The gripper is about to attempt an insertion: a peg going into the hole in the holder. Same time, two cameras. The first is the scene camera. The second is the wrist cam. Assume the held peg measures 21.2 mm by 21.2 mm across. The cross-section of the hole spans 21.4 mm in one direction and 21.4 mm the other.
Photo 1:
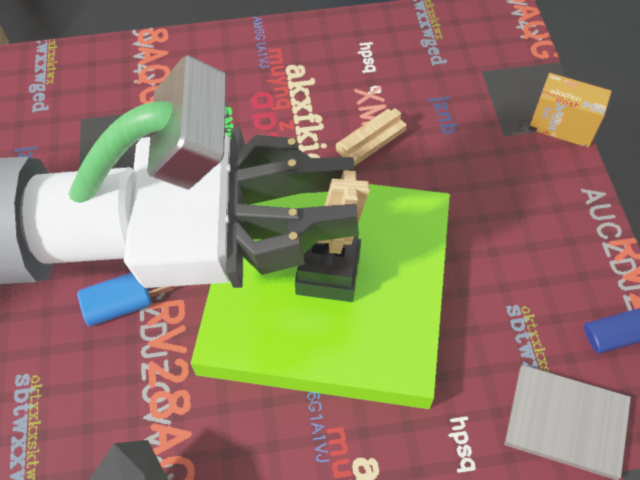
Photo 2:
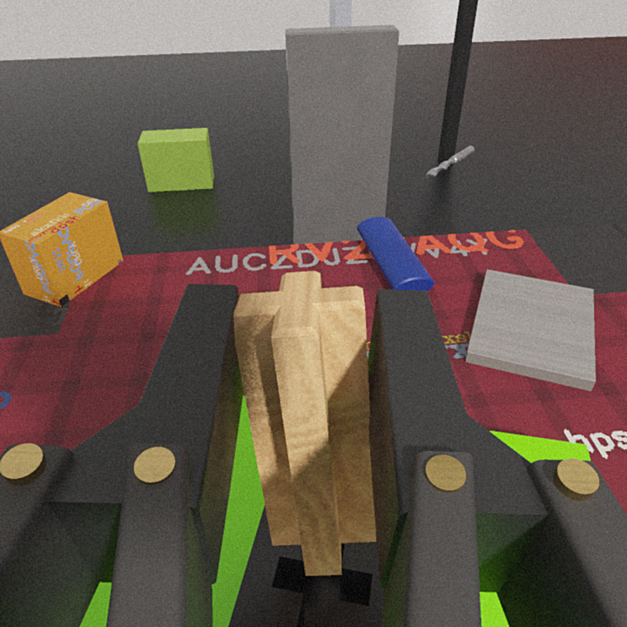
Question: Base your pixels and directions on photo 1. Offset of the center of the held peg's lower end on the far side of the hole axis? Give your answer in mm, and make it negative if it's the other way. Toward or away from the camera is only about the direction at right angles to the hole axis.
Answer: -0.3
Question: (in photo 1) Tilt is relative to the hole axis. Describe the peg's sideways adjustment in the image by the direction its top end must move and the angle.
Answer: Left, 10°
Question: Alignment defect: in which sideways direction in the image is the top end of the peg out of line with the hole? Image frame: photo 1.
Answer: Right
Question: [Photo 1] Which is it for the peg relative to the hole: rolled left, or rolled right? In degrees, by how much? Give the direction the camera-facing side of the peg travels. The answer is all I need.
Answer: right, 10°
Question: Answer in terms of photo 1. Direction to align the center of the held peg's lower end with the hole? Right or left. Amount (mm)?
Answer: left, 3.5 mm
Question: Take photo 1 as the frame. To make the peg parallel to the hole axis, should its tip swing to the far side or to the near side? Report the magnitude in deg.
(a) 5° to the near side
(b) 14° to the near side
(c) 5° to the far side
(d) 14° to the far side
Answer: c
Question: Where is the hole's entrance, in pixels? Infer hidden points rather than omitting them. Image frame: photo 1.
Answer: (328, 250)
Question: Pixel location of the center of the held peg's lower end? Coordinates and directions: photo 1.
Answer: (334, 239)
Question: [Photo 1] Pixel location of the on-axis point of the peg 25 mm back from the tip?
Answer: (341, 216)
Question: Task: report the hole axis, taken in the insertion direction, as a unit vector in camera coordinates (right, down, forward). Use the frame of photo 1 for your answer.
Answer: [0.01, 0.51, 0.86]
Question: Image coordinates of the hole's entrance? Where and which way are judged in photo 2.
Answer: (322, 580)
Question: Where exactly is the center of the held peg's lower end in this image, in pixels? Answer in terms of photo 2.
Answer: (324, 532)
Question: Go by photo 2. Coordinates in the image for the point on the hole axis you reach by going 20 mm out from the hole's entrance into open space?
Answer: (322, 532)
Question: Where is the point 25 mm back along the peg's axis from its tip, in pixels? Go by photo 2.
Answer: (314, 442)
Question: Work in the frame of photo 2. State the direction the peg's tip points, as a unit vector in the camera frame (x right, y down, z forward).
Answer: [0.09, 0.87, 0.48]
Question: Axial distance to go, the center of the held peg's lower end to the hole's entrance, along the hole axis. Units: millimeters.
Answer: 13.7 mm
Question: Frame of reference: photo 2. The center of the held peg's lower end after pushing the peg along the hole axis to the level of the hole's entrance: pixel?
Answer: (324, 565)
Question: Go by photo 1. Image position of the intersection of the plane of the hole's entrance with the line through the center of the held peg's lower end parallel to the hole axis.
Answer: (333, 250)
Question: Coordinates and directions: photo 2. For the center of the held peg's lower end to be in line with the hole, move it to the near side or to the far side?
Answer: near side
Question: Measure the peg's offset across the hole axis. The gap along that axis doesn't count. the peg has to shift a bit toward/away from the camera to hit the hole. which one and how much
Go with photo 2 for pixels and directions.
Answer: toward, 3.4 mm
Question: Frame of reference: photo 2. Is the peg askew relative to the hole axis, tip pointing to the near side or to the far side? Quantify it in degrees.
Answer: near side, 10°
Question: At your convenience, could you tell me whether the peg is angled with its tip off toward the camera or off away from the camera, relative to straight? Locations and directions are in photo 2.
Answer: Toward
